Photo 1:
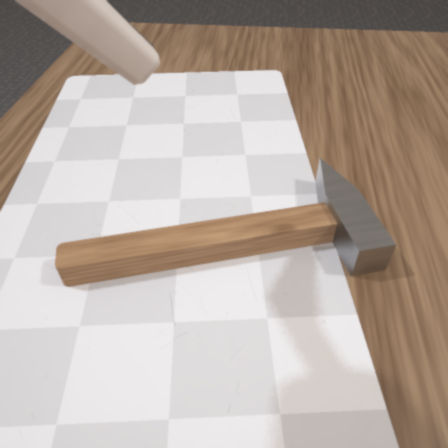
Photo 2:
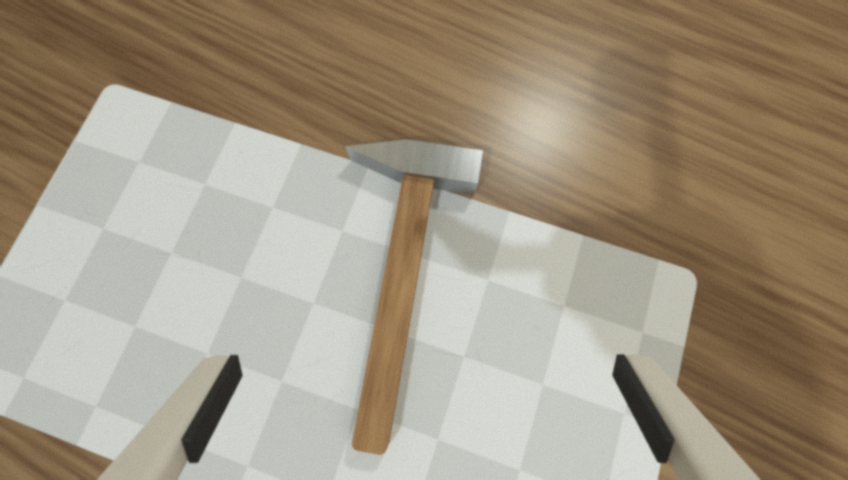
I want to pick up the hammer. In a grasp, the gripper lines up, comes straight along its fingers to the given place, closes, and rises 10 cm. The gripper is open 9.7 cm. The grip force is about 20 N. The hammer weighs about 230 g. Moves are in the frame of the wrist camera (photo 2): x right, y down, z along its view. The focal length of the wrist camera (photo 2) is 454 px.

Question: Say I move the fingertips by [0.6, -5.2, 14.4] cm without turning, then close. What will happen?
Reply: It's held firmly, and lifts cleanly.

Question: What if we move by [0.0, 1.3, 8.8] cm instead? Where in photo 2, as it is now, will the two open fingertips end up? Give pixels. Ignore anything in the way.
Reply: [318, 340] and [532, 340]

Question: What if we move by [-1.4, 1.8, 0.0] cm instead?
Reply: [189, 432] and [561, 432]

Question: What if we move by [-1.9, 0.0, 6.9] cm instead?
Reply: [262, 318] and [497, 318]
